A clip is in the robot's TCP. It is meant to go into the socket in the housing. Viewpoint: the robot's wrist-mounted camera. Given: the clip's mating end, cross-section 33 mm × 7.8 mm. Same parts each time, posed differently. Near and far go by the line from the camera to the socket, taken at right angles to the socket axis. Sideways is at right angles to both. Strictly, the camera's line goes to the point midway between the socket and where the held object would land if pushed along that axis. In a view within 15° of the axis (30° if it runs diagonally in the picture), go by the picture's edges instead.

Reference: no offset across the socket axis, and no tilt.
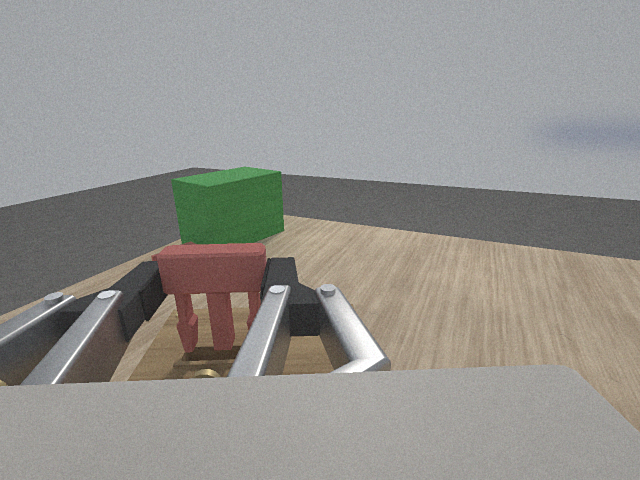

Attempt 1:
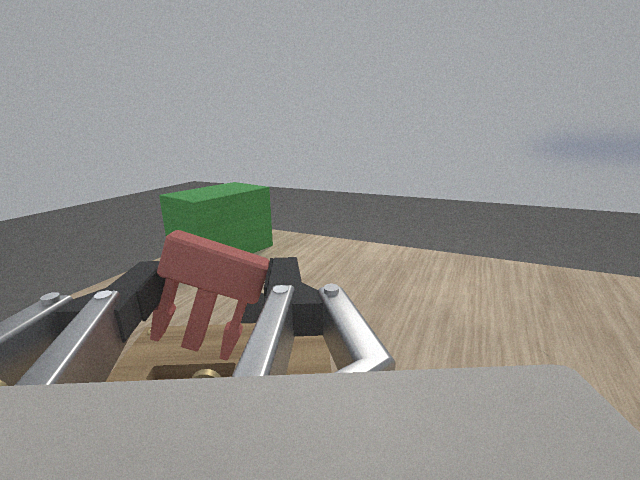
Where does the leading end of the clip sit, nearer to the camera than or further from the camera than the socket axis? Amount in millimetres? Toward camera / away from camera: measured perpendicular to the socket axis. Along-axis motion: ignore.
1.7 mm nearer

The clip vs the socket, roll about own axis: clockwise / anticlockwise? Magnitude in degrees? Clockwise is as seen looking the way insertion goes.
0°
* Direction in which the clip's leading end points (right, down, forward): [-0.34, 0.91, 0.23]
